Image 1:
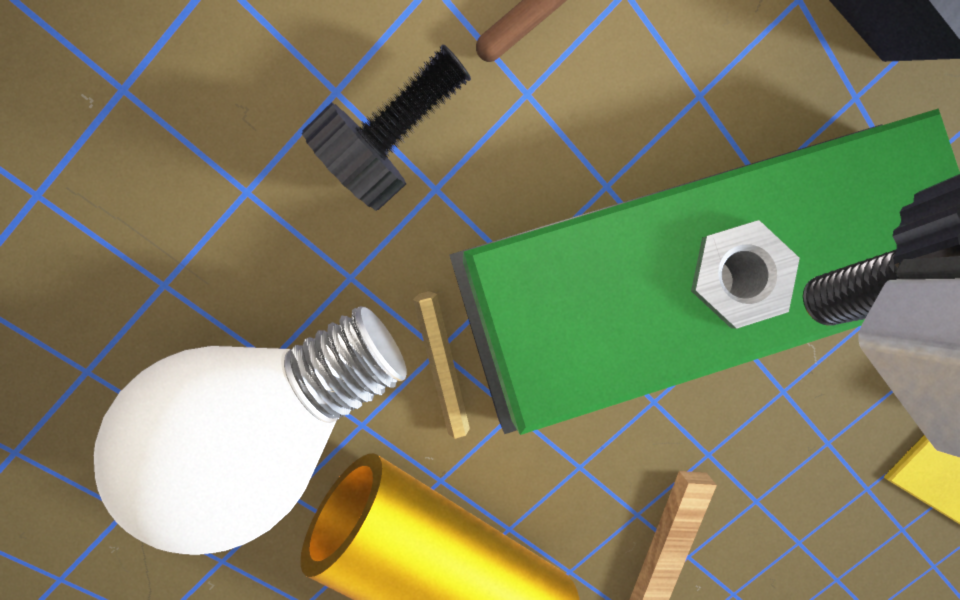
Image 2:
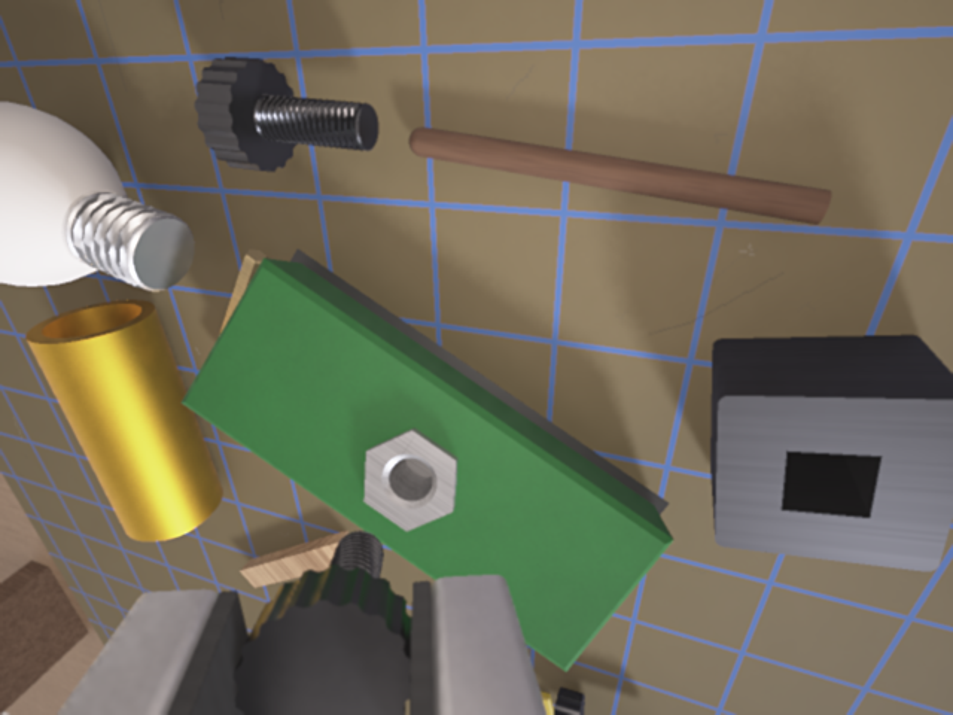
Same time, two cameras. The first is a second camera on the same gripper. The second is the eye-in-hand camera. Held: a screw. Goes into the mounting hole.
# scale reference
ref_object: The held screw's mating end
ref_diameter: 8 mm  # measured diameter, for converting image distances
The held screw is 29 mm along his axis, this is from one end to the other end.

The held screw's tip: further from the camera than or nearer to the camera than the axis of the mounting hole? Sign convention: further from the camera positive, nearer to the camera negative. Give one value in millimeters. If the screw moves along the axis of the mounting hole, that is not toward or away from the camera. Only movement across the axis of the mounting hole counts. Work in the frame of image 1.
+1
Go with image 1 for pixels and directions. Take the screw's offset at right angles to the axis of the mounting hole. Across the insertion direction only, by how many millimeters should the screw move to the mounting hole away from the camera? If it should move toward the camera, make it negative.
-1 mm
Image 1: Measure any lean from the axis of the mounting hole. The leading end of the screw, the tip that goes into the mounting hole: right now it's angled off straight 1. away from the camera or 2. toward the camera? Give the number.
2
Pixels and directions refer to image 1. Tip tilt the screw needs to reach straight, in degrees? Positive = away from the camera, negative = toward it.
+8°
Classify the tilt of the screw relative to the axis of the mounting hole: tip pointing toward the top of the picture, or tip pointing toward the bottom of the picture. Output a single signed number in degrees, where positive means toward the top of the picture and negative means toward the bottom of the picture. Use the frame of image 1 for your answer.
-8
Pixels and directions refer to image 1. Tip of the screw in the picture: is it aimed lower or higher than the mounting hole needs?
lower
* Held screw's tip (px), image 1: x=824, y=300
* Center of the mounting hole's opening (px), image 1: x=747, y=274
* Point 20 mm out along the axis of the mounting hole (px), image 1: x=816, y=261
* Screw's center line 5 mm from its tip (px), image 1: x=850, y=293
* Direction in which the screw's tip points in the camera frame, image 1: [-0.16, 0.20, 0.97]
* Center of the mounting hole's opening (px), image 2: x=409, y=481
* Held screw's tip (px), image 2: x=359, y=552
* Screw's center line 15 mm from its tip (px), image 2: x=345, y=607
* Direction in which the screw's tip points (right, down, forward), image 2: [-0.09, -0.12, 0.99]
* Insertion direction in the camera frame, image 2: [0.12, -0.12, 0.99]
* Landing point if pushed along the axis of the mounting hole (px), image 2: x=391, y=504
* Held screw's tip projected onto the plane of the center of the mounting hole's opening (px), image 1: x=756, y=305
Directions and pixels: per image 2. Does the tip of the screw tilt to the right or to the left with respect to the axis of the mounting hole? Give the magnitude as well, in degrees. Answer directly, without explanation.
12° left
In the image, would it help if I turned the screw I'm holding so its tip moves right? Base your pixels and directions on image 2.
Yes
